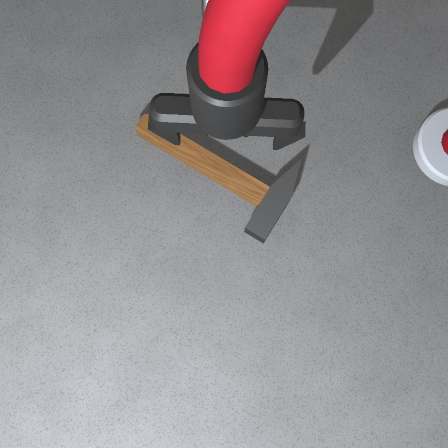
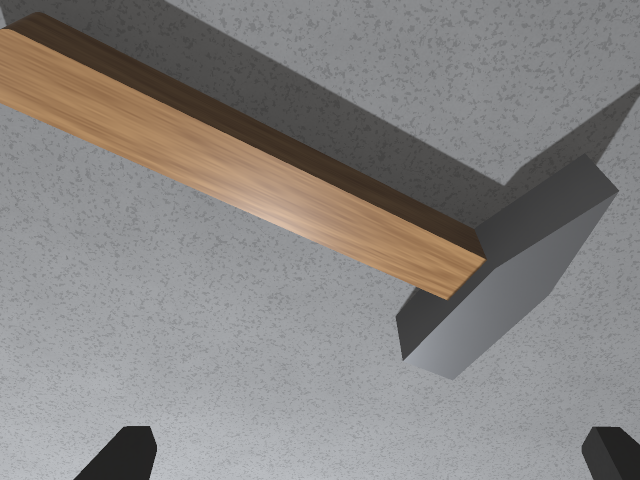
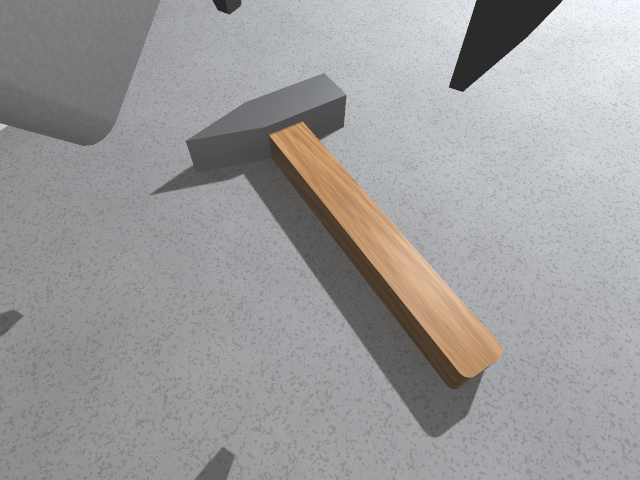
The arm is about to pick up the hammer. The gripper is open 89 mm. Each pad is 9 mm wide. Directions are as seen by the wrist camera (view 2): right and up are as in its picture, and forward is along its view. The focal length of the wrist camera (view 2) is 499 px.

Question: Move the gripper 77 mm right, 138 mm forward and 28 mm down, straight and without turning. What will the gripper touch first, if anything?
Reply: Nothing

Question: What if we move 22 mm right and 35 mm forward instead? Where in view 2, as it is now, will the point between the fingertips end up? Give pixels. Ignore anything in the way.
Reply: (438, 387)

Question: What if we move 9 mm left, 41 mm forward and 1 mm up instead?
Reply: (324, 375)

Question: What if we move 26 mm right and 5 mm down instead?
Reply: (496, 462)

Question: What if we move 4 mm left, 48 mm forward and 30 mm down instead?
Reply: (342, 473)
